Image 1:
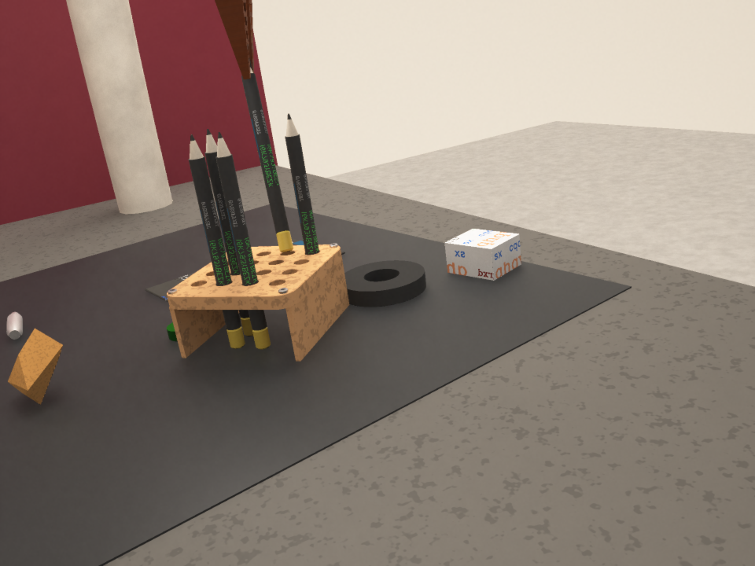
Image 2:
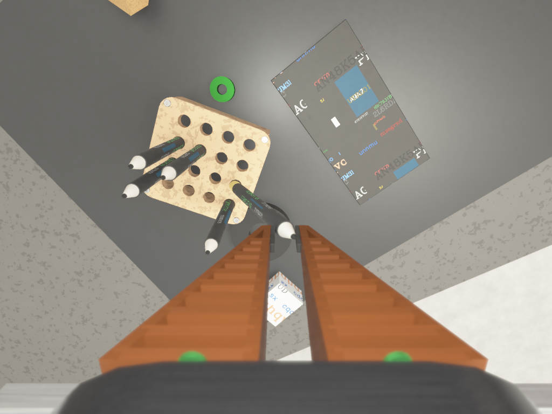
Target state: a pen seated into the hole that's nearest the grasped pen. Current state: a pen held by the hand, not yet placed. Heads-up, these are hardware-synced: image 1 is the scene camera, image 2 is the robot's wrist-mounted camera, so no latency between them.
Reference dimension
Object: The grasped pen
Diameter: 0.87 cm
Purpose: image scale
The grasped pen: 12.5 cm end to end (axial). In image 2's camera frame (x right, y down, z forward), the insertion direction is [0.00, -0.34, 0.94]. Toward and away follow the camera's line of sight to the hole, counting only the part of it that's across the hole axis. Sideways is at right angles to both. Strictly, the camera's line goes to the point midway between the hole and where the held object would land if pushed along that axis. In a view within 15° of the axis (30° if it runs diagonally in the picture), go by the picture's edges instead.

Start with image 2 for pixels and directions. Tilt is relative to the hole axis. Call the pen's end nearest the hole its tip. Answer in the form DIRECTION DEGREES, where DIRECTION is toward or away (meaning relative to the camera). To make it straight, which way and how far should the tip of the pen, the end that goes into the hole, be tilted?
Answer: toward 13
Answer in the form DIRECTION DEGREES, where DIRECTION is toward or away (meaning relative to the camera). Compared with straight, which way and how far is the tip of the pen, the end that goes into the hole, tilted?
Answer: away 13
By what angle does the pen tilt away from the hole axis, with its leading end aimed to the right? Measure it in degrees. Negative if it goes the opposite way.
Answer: -16
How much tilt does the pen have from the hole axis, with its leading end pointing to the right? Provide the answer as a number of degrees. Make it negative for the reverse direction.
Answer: -16
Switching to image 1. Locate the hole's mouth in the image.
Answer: (287, 252)
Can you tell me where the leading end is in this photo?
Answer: (287, 251)
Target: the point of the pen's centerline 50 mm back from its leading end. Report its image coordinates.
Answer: (269, 173)
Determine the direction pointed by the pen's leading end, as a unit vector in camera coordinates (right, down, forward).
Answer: [0.22, 0.98, 0.00]
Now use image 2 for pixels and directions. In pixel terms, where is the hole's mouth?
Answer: (235, 185)
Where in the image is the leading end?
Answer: (234, 185)
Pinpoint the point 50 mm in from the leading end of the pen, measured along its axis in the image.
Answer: (250, 200)
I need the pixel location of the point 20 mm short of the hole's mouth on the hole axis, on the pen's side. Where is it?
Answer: (232, 193)
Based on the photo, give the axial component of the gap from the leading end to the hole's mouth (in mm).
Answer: 1.3 mm
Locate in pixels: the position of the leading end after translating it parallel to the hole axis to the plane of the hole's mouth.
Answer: (234, 185)
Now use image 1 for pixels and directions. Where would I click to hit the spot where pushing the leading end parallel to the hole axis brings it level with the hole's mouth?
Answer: (287, 253)
